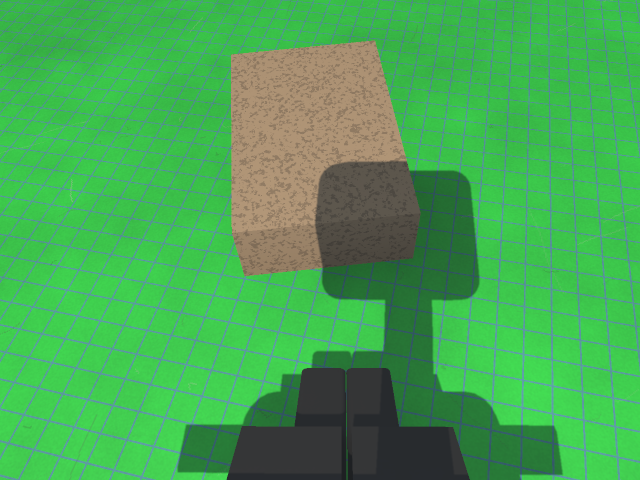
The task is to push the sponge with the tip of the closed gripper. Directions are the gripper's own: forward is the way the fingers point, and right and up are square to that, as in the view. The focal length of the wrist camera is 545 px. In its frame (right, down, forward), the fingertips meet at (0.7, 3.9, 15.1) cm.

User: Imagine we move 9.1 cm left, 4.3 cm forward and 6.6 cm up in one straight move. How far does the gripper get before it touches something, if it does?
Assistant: All the way

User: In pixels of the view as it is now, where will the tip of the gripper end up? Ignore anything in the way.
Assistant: (61, 131)

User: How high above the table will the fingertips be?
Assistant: 4.1 cm
